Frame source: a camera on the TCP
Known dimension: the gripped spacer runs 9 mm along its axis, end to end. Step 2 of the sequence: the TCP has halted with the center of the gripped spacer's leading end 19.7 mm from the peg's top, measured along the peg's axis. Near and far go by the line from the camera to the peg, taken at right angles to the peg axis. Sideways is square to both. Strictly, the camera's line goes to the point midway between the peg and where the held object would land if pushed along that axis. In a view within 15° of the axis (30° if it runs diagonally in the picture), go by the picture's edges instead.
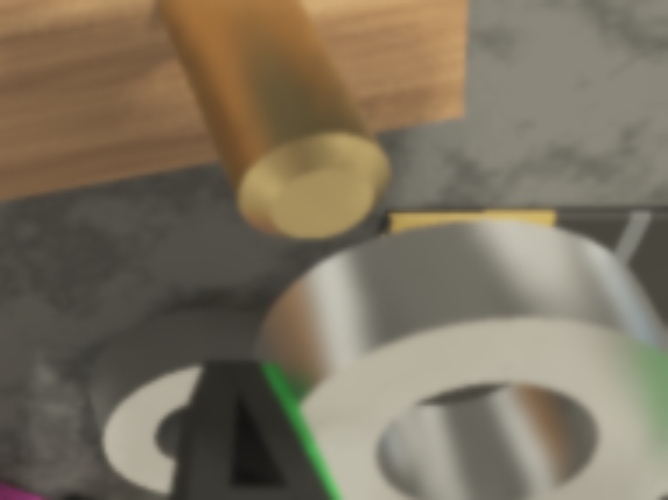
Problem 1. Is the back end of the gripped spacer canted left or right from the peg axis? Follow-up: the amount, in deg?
Left, 4 deg

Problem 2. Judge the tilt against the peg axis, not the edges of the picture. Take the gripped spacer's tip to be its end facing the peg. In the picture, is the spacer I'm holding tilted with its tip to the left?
No

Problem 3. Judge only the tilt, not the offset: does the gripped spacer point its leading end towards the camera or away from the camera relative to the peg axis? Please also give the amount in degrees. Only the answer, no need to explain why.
Away, 3 deg

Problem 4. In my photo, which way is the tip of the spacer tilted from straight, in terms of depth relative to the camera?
Away from the camera

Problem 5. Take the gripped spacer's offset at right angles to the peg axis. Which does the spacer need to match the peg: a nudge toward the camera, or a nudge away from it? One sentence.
It needs a nudge away from the camera.

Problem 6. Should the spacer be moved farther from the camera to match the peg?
Yes

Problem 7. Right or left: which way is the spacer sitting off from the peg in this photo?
right

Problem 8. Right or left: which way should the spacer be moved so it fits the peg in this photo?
left

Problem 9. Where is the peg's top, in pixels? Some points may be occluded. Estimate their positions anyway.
x=321, y=204

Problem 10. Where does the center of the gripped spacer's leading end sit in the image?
x=443, y=344

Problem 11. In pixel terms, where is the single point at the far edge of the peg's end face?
x=336, y=233

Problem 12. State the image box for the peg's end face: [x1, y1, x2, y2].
[271, 169, 373, 238]

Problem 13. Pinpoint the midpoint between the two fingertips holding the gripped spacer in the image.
x=450, y=388

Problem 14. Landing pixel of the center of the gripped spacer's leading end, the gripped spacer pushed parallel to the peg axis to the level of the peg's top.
x=343, y=150

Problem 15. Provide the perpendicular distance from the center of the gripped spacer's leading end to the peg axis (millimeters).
5.7 mm
